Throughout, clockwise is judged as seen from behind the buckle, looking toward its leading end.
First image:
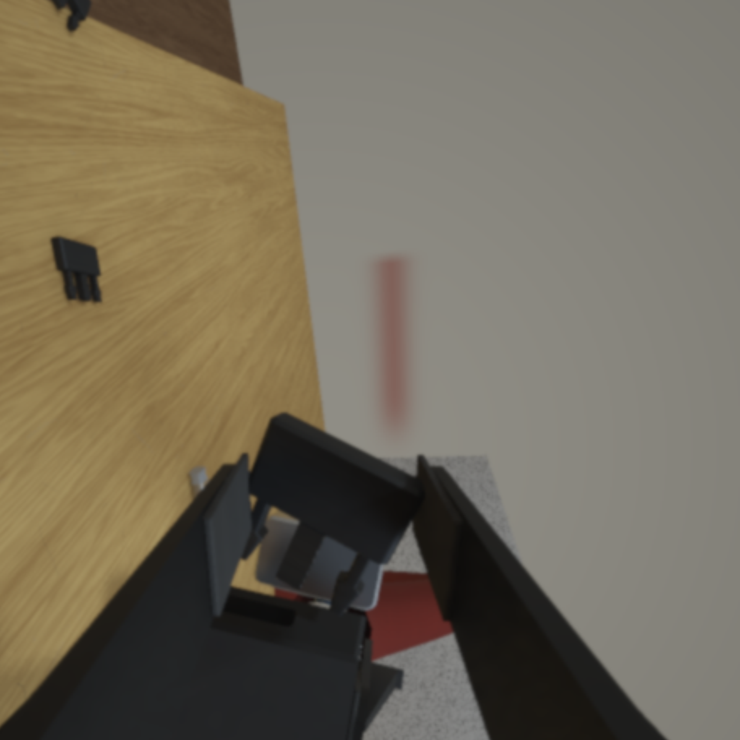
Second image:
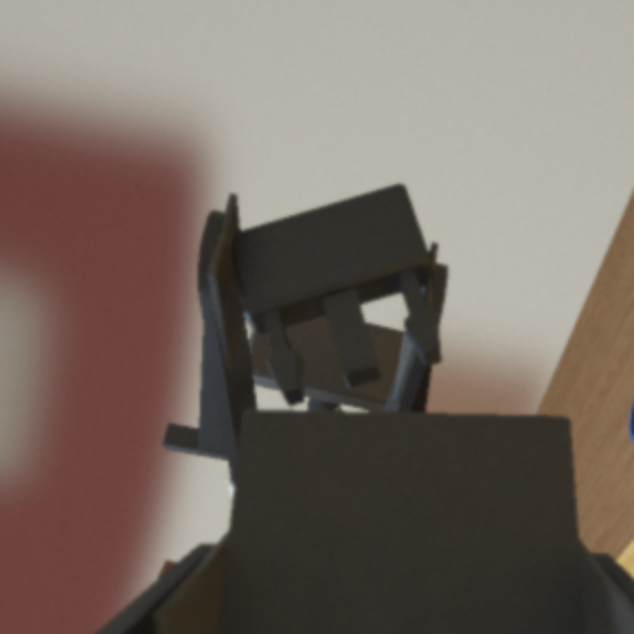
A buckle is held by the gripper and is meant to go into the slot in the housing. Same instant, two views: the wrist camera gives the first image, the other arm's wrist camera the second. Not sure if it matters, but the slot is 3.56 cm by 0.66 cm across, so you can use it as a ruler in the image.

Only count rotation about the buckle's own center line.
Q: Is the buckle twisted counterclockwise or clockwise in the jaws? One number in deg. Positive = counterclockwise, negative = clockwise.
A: -17.0

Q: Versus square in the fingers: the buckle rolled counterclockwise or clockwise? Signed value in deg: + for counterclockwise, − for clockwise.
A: -17.0
